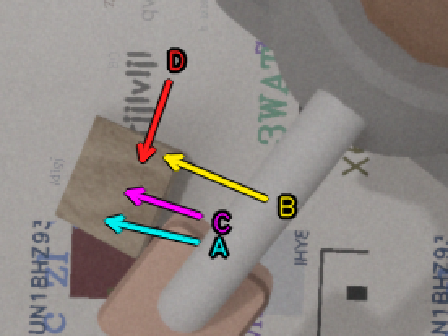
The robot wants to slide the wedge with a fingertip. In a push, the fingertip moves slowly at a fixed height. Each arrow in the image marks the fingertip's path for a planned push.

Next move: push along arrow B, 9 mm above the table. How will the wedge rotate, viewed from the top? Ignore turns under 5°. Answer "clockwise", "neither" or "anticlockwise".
anticlockwise

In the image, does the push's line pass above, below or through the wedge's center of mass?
Above it

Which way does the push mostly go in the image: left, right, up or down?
left

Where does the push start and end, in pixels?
From (265, 198) to (167, 157)
